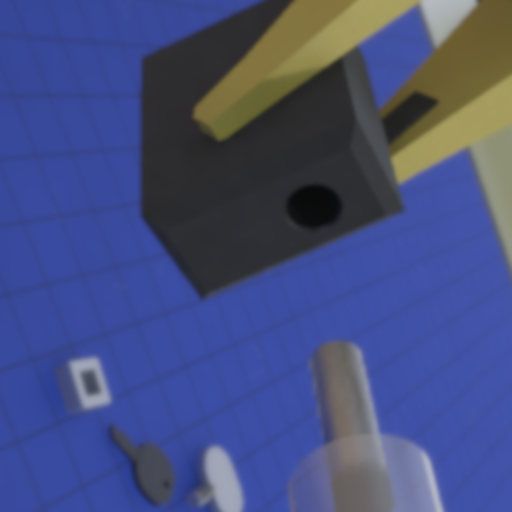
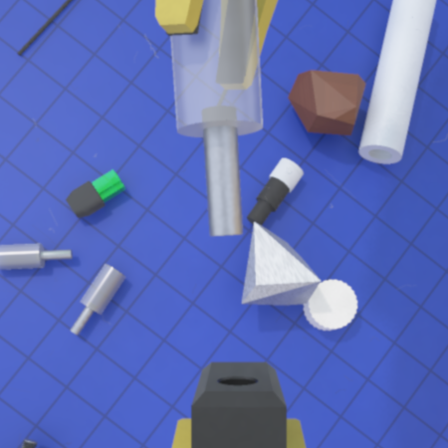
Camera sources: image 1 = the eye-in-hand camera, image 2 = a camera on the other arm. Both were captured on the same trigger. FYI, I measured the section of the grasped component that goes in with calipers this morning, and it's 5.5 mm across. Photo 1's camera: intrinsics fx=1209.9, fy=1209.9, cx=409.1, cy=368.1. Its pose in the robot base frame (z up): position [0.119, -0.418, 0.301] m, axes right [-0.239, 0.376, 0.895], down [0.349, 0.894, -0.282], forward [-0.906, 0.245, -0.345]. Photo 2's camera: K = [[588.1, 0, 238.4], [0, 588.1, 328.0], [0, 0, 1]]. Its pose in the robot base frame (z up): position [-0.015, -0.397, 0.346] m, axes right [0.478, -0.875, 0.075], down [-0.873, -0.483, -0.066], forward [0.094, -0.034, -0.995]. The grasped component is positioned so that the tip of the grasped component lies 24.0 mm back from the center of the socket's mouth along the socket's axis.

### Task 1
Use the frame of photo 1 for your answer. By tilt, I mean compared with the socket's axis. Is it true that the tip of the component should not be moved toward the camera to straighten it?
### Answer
Yes
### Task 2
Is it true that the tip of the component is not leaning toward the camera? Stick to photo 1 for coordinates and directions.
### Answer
No
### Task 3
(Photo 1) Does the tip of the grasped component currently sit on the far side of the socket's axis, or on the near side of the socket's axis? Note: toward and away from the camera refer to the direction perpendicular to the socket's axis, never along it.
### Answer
Far side
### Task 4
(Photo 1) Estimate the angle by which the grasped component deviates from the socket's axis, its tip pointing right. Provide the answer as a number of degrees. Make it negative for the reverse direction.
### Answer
-1
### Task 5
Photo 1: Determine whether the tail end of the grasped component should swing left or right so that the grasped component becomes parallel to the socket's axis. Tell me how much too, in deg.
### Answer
1° left
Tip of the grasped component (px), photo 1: (335, 358)
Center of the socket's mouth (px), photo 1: (313, 208)
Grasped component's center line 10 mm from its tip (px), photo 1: (349, 430)
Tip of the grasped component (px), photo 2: (226, 235)
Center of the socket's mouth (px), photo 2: (237, 380)
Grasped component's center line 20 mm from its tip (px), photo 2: (218, 107)
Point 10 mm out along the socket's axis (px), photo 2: (237, 321)
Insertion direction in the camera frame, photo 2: [0.00, 0.99, 0.13]
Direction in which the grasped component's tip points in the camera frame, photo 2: [0.06, 0.99, 0.14]
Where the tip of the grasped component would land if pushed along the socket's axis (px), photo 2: (226, 379)
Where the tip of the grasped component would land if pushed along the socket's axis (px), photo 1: (312, 223)
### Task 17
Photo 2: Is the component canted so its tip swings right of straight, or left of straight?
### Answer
Right
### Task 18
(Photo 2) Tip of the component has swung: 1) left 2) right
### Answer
2
